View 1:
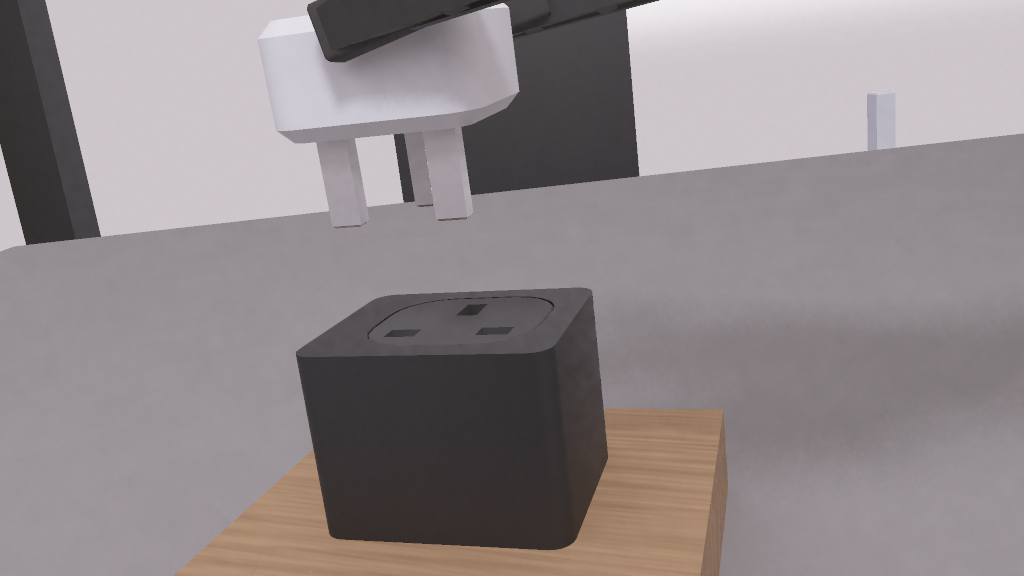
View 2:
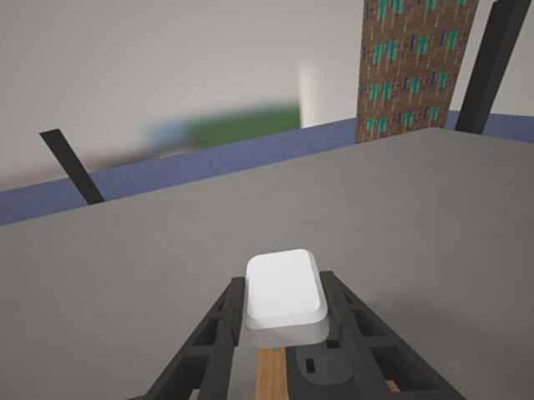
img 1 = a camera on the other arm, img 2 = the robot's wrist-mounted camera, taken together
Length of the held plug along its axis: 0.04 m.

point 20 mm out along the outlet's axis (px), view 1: x=450, y=235
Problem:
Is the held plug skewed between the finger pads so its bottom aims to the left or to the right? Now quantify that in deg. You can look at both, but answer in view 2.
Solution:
right, 5.6 degrees
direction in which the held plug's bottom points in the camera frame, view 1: [0.13, 0.95, 0.29]
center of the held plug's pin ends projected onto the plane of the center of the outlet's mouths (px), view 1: x=438, y=344
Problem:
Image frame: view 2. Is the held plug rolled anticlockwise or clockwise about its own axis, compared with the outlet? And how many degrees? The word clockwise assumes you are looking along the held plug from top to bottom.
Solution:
anticlockwise, 1.3 degrees
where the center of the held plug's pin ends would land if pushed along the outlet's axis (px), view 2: x=295, y=347
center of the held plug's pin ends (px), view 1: x=419, y=210
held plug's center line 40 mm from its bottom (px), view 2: x=280, y=279
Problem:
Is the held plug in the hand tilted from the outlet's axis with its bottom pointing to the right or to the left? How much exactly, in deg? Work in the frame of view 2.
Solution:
right, 2.5 degrees
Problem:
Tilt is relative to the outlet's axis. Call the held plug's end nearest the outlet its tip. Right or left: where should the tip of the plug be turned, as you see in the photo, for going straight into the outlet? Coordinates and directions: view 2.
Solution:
left
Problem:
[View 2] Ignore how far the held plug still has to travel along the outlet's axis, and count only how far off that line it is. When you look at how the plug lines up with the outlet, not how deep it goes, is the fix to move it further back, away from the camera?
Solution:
Yes
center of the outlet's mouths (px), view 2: x=322, y=344
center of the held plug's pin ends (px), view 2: x=291, y=323
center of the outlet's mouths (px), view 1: x=461, y=319
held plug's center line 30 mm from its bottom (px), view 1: x=395, y=61
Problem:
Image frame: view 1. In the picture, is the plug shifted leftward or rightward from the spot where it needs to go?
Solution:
It's shifted leftward.
